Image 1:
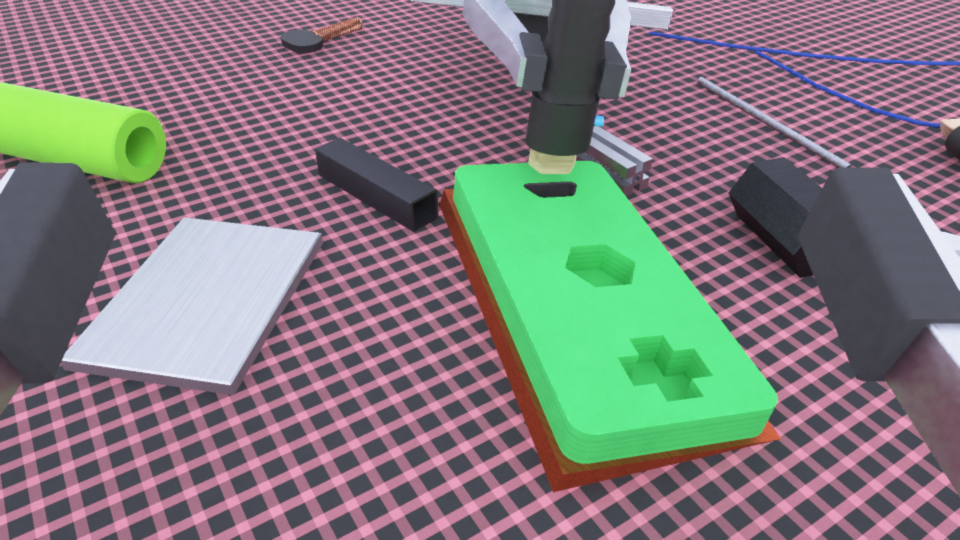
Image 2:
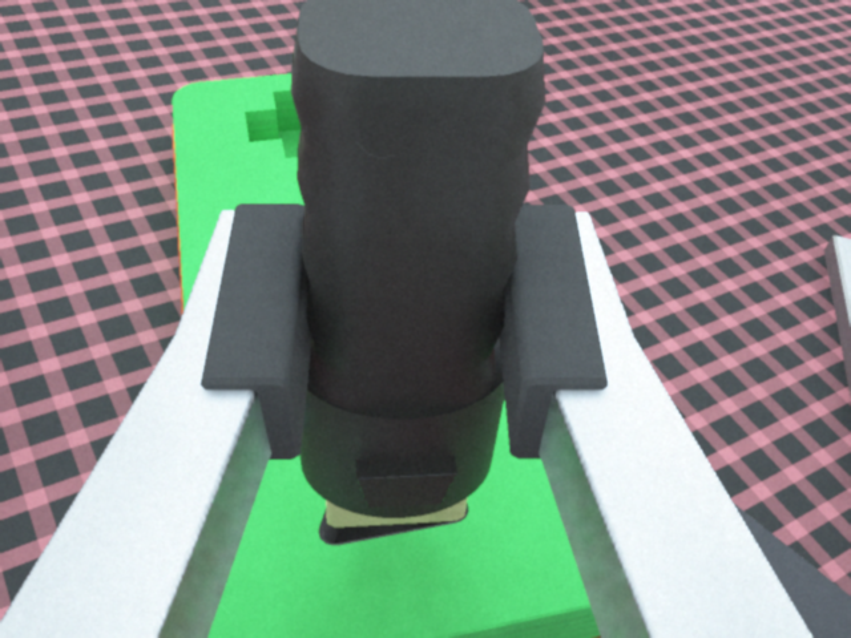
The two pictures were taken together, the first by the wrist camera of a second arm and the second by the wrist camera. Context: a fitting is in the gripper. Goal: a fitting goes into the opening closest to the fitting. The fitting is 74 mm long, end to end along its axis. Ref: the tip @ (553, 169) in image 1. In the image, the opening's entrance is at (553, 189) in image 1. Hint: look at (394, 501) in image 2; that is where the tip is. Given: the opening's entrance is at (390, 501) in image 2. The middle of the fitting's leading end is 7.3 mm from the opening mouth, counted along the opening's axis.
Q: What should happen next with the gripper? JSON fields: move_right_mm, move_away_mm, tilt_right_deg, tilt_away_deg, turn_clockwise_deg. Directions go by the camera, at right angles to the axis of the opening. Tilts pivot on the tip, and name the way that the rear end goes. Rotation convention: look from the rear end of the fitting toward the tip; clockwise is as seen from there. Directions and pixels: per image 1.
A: {"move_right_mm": 1.5, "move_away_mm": -3.9, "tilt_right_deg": 1, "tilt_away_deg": 2, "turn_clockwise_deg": -8}
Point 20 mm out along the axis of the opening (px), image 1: (561, 146)
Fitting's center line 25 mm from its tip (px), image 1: (562, 113)
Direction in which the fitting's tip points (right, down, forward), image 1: [-0.09, 0.77, 0.63]
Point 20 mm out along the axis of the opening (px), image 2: (391, 427)
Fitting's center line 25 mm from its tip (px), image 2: (400, 394)
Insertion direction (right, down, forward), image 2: [-0.04, 0.66, 0.75]
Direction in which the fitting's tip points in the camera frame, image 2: [-0.06, 0.68, 0.73]
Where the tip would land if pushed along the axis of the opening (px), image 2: (394, 525)
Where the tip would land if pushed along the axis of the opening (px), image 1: (550, 184)
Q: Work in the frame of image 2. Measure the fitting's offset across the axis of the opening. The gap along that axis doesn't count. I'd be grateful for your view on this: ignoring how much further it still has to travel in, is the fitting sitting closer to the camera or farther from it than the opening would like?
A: closer
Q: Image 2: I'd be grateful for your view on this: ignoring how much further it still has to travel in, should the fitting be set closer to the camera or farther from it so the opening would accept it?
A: farther
